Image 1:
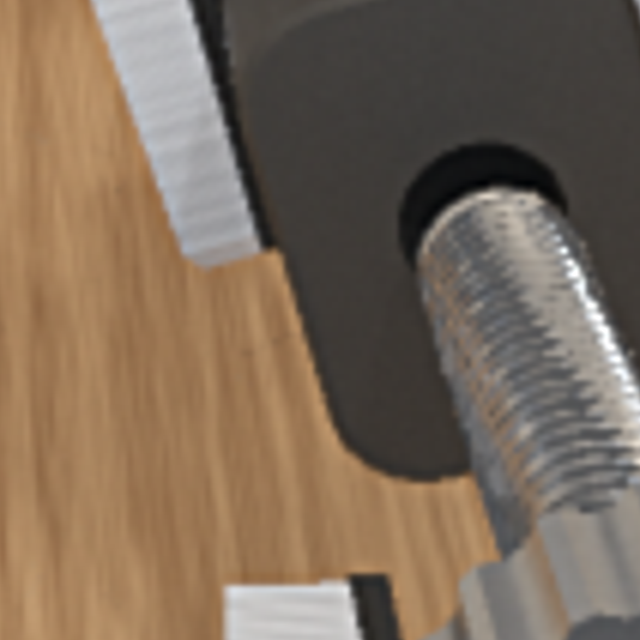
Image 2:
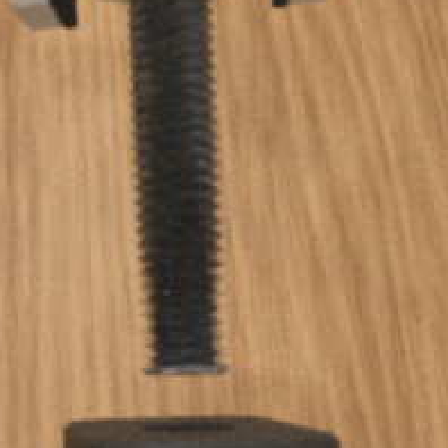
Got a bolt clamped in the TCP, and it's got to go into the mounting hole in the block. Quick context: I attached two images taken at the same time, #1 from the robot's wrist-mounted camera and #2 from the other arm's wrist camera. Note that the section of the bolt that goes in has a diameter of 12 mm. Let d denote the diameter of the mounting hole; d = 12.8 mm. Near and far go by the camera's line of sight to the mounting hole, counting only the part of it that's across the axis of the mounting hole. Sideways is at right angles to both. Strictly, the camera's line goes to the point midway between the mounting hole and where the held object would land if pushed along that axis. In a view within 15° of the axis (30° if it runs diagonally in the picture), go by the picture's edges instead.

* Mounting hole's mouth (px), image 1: (483, 222)
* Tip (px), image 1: (498, 262)
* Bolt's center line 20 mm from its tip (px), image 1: (548, 396)
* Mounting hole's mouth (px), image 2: (187, 427)
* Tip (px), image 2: (185, 373)
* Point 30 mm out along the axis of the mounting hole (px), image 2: (177, 201)
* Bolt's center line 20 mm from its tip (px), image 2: (178, 223)
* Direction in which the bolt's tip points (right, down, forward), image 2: [0.02, 0.99, -0.11]
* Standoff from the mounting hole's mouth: 7 mm
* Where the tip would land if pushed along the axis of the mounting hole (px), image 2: (187, 427)
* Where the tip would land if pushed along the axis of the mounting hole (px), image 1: (483, 222)
